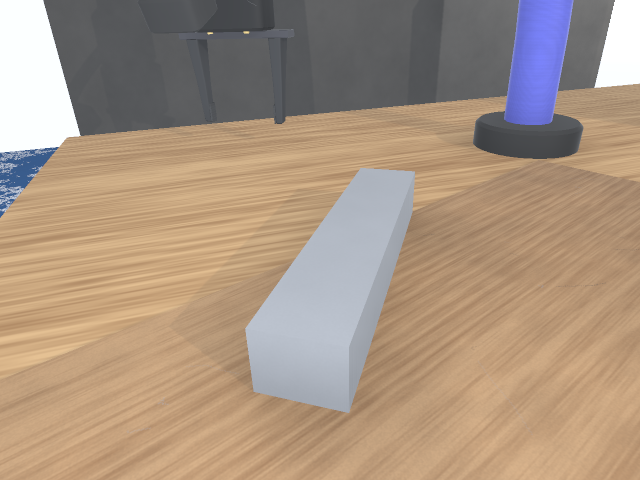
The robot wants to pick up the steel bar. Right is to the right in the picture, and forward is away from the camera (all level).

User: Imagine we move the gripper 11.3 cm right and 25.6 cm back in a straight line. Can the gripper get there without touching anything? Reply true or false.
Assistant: false
